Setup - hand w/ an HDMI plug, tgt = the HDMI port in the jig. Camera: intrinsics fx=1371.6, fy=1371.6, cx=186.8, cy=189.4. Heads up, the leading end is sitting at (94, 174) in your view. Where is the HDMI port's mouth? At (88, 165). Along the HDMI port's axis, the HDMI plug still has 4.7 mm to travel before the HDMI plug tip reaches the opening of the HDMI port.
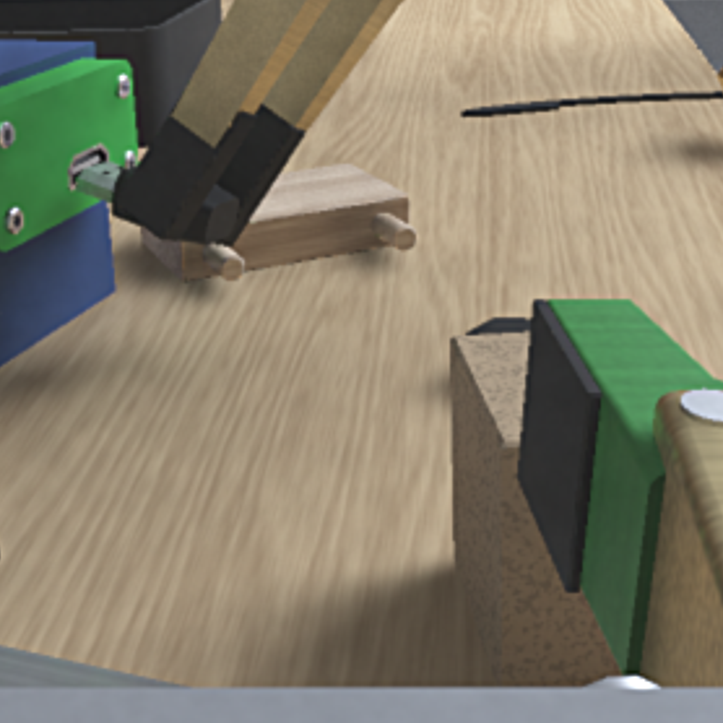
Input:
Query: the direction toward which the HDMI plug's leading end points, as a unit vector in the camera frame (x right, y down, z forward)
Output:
[-0.86, -0.31, 0.39]
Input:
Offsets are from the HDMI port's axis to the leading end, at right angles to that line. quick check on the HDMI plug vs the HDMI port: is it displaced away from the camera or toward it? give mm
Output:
toward the camera, 5.2 mm
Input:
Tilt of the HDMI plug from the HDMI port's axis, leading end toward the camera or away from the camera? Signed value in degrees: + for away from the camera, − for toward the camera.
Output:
-4
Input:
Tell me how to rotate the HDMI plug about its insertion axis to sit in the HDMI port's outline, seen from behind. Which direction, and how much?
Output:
Counterclockwise, 7 degrees
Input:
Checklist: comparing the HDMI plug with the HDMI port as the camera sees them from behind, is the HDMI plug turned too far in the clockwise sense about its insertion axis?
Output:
Yes
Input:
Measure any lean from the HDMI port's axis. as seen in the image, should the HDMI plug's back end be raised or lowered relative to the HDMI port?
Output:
it should be raised.
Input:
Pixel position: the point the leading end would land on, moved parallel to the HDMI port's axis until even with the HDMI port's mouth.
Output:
(75, 173)
